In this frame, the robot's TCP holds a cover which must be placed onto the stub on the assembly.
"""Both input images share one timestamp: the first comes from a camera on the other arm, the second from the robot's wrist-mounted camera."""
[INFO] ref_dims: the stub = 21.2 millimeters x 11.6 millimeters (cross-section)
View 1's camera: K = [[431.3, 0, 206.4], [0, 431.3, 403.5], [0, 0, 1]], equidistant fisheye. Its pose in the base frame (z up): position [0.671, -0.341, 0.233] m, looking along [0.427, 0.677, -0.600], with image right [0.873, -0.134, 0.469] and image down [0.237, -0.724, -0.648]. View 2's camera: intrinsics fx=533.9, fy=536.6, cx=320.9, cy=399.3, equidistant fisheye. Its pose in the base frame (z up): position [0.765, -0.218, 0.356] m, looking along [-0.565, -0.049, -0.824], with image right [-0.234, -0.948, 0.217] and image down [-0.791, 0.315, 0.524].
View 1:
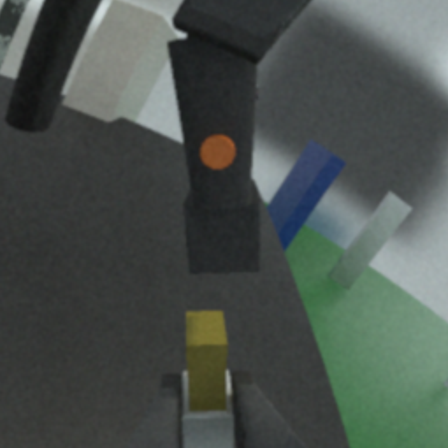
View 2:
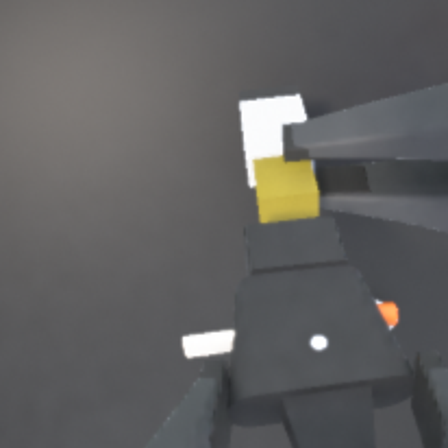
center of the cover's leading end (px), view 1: (225, 253)
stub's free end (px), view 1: (205, 326)
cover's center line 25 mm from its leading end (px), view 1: (221, 167)
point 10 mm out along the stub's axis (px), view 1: (204, 296)
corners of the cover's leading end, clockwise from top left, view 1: (196, 238), (255, 237), (261, 272), (188, 274)
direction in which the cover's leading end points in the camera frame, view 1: [0.06, 0.76, 0.65]
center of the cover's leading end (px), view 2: (288, 240)
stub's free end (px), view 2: (288, 208)
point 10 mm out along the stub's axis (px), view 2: (292, 227)
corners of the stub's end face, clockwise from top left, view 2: (257, 199), (318, 192), (318, 216), (260, 223)
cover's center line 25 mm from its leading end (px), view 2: (302, 302)
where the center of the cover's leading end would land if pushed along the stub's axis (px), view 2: (280, 196)
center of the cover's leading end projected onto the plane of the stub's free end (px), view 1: (224, 322)
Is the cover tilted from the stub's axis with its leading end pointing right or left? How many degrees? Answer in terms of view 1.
2° right
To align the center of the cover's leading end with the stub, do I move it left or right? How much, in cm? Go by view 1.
0.59 cm left
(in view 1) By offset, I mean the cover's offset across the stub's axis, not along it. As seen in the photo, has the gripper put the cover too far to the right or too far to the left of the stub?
It has put it too far to the right.
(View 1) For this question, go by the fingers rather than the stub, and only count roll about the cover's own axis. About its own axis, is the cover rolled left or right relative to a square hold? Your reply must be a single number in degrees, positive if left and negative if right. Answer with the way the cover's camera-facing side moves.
5
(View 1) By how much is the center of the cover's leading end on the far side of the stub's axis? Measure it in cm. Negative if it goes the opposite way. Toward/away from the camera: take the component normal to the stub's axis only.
0.28
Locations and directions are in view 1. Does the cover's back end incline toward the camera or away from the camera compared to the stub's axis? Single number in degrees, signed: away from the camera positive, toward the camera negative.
-2
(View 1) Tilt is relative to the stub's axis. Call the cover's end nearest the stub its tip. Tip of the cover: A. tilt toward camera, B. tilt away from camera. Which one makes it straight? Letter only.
A
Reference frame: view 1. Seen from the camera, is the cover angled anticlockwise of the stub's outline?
No
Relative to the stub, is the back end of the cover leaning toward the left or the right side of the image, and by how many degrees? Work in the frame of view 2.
Toward the right side, 2 degrees
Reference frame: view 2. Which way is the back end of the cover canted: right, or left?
It's canted right.
